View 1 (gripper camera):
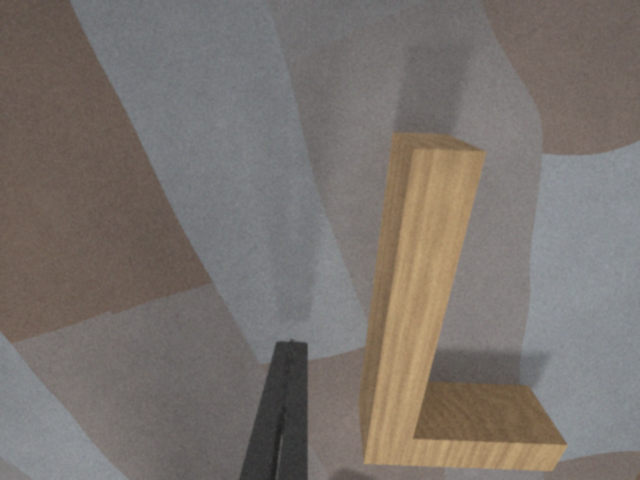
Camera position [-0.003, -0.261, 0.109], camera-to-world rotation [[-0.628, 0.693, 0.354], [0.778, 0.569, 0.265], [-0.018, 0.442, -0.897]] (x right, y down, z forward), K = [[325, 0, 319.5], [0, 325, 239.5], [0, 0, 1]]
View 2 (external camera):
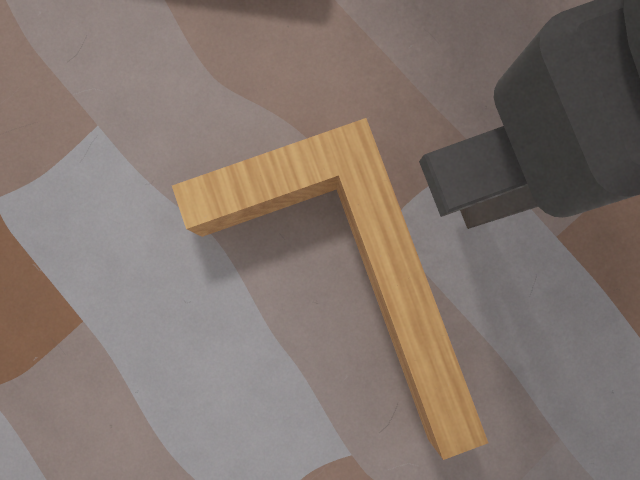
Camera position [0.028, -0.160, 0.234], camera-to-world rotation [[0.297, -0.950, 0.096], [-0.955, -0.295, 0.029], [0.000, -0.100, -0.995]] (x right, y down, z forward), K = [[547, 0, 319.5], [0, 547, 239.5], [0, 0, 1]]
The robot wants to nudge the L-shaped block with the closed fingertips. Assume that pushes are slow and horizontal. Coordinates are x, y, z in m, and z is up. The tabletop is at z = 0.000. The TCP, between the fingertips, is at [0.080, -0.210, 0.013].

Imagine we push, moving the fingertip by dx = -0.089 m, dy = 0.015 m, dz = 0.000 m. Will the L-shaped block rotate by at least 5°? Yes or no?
Yes

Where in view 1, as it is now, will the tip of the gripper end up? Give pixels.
[501, 210]

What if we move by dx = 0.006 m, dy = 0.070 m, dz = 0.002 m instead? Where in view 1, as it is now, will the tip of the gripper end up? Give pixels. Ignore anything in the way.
[407, 437]

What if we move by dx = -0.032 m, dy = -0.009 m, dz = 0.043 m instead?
[324, 395]
